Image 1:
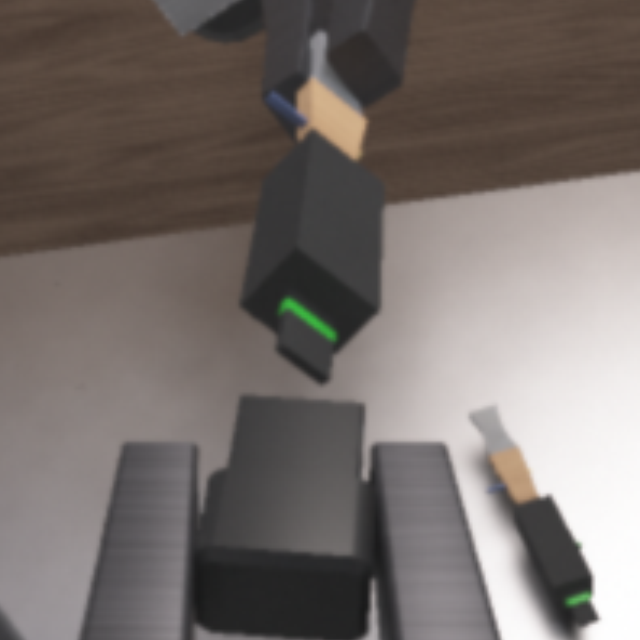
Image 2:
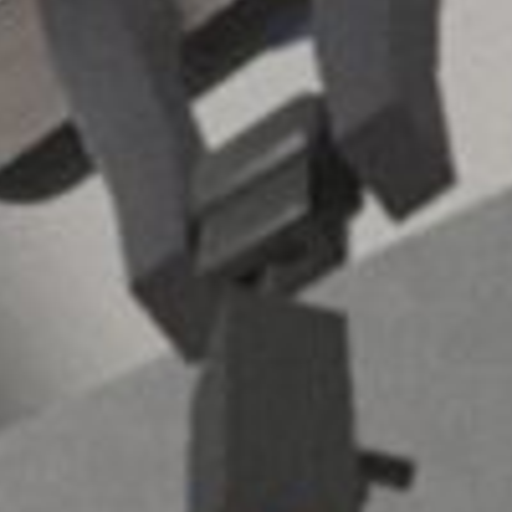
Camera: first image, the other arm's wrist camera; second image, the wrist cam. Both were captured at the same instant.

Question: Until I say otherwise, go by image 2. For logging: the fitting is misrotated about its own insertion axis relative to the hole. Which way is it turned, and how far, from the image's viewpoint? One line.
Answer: counterclockwise 39 degrees
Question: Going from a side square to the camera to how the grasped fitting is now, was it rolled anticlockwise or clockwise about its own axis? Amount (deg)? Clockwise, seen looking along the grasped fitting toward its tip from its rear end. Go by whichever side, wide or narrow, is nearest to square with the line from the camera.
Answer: clockwise, 16°
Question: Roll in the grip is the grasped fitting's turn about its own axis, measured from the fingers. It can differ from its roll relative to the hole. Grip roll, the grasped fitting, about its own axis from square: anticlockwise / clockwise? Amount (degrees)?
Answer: clockwise, 14°
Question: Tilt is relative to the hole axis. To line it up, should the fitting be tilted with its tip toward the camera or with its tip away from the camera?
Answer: Tilt it 2° with its tip away from the camera.
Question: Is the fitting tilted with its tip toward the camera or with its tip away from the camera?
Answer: It's tilted 2° with its tip toward the camera.
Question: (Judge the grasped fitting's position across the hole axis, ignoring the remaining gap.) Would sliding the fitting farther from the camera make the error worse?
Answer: No
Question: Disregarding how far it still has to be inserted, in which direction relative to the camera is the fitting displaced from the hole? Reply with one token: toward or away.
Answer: toward
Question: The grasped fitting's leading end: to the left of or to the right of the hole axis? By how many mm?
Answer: 0 mm
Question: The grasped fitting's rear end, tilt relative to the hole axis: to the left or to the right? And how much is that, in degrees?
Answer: right, 2°
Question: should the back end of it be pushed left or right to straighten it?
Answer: left
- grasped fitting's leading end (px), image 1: [302, 365]
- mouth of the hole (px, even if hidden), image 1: [302, 424]
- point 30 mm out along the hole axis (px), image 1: [322, 260]
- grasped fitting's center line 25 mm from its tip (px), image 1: [316, 246]
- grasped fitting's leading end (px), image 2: [266, 295]
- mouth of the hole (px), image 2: [272, 269]
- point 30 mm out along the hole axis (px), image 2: [261, 437]
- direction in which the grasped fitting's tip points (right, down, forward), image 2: [-0.01, -0.51, 0.86]
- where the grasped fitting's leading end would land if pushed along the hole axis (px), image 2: [269, 255]
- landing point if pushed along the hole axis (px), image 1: [296, 414]
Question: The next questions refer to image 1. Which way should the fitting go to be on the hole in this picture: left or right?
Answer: right
